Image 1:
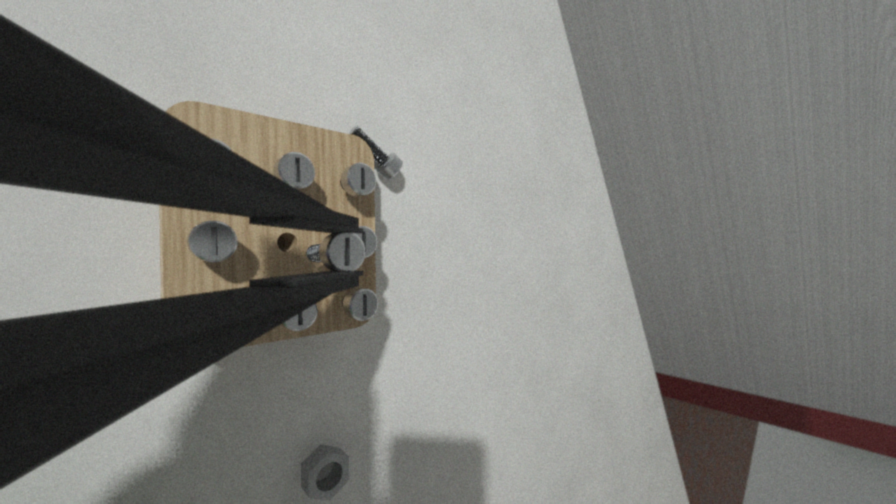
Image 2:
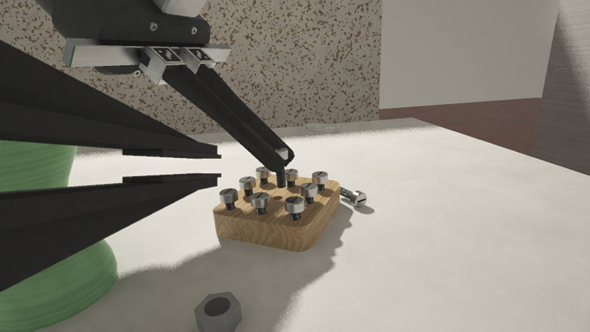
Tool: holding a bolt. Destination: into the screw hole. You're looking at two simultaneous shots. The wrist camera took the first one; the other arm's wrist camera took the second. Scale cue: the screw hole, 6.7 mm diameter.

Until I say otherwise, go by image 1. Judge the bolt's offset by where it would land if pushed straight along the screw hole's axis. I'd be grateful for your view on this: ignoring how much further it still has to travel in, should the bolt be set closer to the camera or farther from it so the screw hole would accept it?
closer
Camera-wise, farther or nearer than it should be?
Farther
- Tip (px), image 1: (314, 253)
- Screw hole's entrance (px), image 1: (287, 242)
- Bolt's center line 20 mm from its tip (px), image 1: (340, 252)
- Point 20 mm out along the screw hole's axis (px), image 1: (308, 240)
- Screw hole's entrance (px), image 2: (277, 197)
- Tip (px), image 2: (281, 186)
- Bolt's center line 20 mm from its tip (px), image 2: (279, 156)
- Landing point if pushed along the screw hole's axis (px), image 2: (282, 201)
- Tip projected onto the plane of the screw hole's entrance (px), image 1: (304, 253)
